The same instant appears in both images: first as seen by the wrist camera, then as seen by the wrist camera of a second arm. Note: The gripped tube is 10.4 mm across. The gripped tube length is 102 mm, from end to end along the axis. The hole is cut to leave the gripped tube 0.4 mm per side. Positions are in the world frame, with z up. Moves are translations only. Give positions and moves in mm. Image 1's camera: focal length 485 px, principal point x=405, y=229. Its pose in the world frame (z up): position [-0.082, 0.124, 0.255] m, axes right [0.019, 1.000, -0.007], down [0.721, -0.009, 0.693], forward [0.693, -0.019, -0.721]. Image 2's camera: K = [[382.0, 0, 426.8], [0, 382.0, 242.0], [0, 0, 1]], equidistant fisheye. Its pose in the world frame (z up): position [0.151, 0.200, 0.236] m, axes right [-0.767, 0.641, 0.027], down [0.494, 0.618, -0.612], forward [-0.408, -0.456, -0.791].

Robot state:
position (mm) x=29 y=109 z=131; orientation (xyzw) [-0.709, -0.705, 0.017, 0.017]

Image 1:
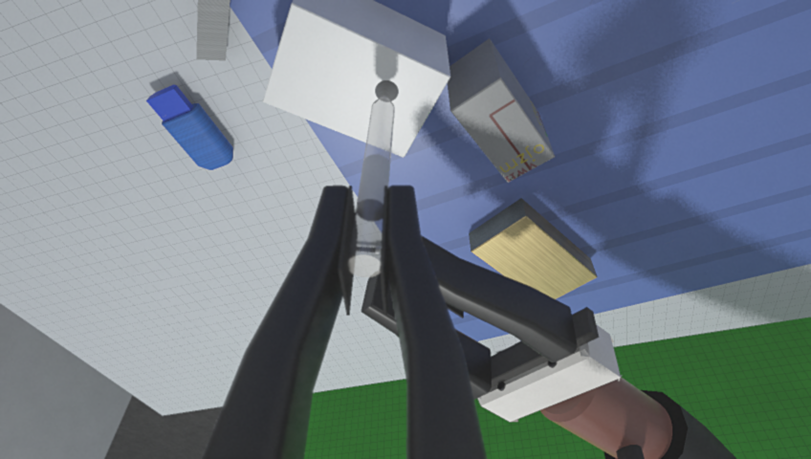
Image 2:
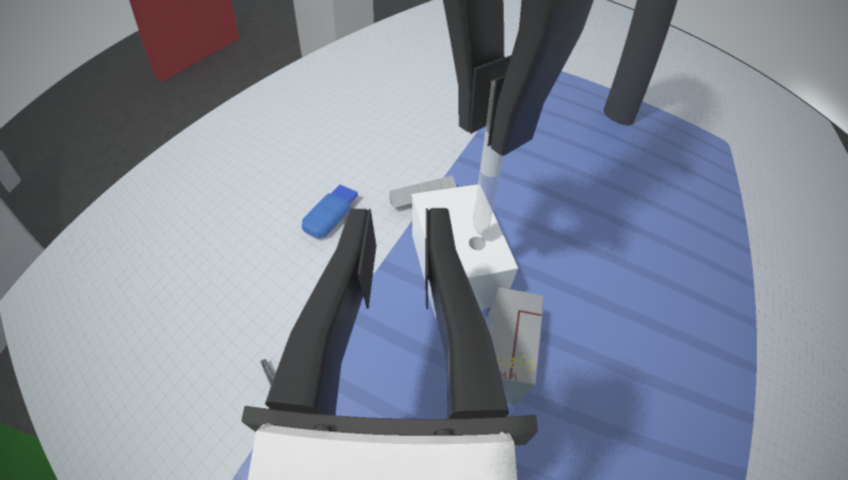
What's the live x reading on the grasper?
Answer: 29 mm
